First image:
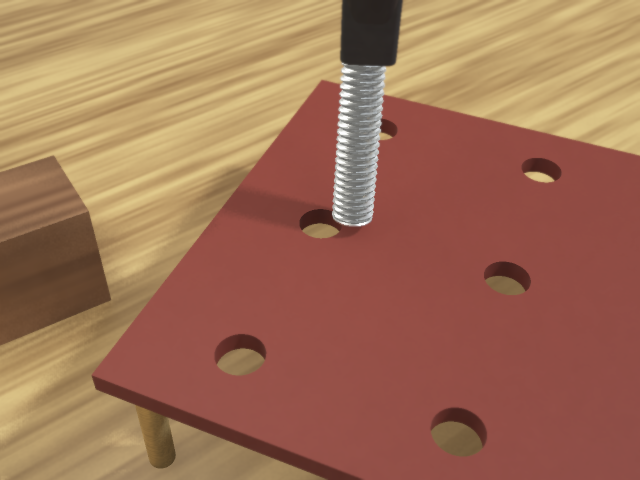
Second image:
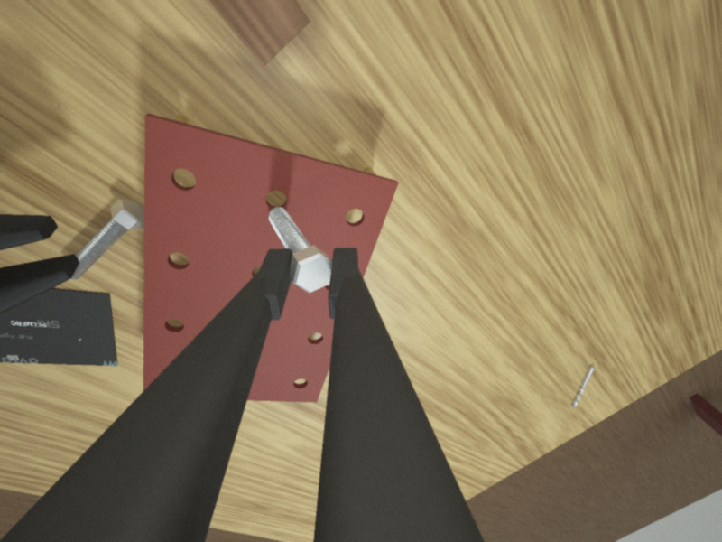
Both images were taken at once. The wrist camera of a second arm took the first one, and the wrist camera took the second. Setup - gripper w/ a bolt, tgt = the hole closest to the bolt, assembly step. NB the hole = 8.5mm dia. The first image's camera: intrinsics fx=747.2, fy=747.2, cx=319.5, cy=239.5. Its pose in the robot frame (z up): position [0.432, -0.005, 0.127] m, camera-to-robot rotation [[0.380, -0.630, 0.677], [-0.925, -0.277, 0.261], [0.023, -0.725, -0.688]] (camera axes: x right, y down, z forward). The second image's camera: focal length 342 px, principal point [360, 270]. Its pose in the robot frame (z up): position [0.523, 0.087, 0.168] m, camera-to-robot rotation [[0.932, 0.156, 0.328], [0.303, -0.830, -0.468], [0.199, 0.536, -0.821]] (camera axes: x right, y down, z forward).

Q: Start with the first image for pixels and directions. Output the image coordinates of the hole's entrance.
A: [320, 223]

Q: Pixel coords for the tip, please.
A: [352, 218]

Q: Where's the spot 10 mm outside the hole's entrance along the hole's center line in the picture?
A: [322, 183]

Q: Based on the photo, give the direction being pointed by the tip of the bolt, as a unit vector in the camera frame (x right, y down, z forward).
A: [-0.05, 0.87, 0.50]

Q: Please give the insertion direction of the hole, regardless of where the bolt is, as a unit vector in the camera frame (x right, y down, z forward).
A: [-0.02, 0.73, 0.69]

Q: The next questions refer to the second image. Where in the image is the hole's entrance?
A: [276, 200]

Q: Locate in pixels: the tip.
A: [277, 215]

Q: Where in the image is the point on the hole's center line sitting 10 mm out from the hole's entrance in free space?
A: [276, 209]

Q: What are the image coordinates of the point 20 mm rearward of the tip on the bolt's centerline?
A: [290, 235]

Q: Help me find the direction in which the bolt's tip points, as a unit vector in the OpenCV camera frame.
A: [-0.42, -0.50, 0.76]

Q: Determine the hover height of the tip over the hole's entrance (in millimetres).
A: 2.0

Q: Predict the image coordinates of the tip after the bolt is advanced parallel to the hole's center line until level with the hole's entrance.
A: [277, 213]

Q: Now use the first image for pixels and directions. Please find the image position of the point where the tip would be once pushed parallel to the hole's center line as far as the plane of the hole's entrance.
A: [351, 225]

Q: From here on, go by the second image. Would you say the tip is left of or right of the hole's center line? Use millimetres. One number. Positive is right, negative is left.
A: +0.8

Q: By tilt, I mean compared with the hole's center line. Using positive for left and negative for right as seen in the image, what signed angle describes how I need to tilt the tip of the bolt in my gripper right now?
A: -13.5°

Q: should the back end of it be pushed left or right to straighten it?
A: left

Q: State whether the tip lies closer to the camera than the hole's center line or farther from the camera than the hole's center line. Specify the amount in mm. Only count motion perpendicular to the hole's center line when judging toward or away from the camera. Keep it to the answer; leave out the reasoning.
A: 6.0 mm farther
